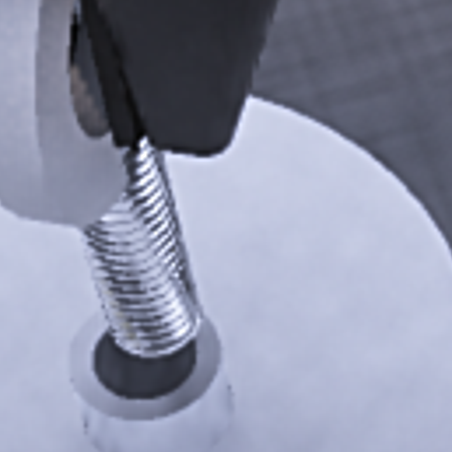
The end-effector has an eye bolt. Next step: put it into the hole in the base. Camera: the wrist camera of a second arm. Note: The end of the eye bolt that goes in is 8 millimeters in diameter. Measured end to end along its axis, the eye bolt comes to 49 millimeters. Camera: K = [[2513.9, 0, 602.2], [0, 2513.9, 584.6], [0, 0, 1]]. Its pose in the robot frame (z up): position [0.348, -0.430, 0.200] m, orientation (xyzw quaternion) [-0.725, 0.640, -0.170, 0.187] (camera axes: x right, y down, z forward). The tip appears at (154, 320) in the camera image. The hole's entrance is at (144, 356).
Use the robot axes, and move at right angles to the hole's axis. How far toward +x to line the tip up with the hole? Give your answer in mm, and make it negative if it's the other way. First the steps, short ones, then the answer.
Move to the right ≈ -1.6 mm, along [0.40, -0.91, 0.00]
Move away from the viewer ≈ -3.2 mm, along [0.91, 0.40, 0.00]
x: -1.6 × 0.4 + -3.2 × 0.91 = -3.6 mm
Answer: -3.6
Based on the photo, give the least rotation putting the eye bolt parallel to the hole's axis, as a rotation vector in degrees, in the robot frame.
[1, 0, 0]
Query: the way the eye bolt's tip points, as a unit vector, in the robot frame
[0.00, -0.01, -1.00]
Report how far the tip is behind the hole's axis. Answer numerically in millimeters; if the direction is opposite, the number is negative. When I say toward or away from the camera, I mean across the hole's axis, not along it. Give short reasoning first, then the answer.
Tip at (154, 320), hole at (144, 356)
Gap along the axis ≈ 0.2 mm
Pushed straight in, it lands at (155, 321)
Its miss has a component of 31.5 px away from the viewer
Scale that way ≈ 9.87 px/mm
Offset = 31.5 / 9.87 = 3.2 mm
Answer: 3.2
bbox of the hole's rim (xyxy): [92, 314, 196, 400]
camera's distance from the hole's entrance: 21.1 cm
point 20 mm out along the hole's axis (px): (104, 205)
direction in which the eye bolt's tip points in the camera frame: [0.00, 0.49, 0.87]
